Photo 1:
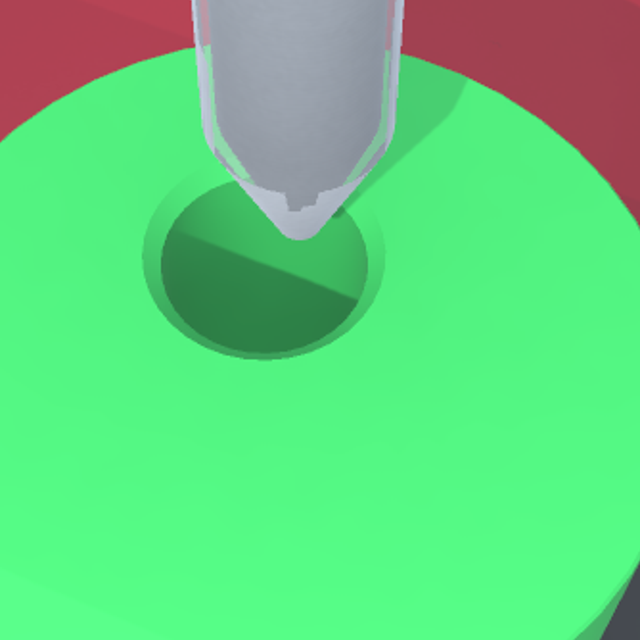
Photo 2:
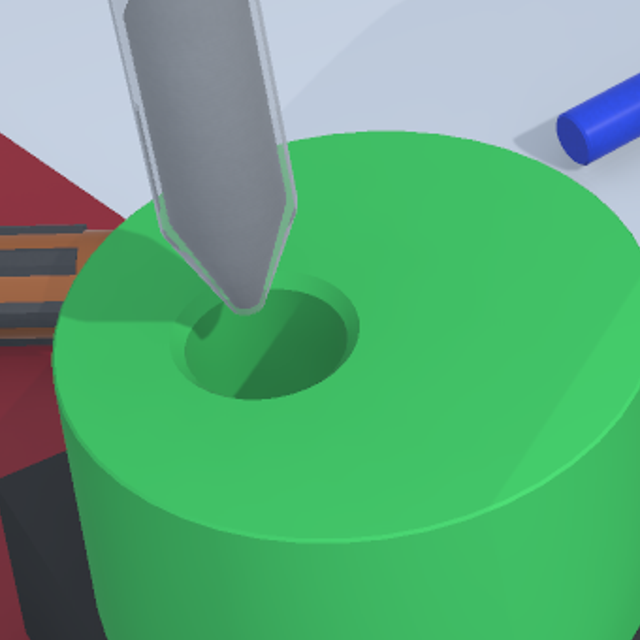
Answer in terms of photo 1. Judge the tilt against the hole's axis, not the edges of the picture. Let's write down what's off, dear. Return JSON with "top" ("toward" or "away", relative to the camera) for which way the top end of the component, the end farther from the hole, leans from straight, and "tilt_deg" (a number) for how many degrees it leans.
{"top": "away", "tilt_deg": 3}

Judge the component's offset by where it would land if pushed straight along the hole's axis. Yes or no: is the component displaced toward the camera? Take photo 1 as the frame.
No

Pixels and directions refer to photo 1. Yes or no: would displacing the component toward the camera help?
Yes

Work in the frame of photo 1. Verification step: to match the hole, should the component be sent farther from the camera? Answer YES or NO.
NO

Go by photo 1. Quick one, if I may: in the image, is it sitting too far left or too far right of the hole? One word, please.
right

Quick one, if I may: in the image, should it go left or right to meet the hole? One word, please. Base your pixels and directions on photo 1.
left
